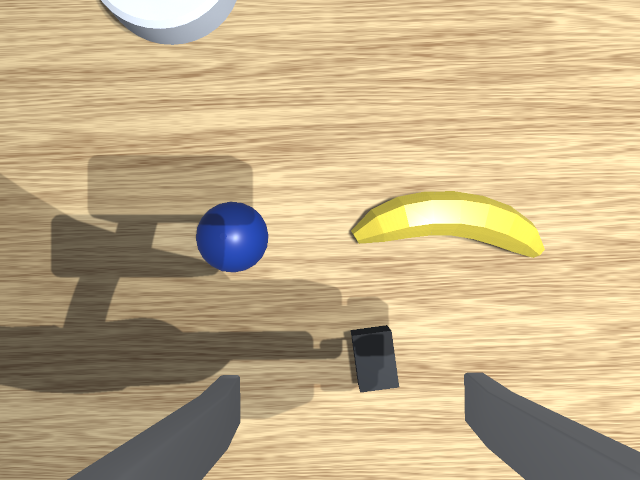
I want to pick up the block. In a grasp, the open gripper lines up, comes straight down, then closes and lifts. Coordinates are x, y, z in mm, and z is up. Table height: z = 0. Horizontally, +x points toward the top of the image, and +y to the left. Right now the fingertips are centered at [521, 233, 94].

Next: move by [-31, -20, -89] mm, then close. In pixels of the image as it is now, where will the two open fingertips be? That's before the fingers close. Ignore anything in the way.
[306, 387] and [439, 386]

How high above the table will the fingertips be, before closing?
5 mm

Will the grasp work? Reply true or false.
true
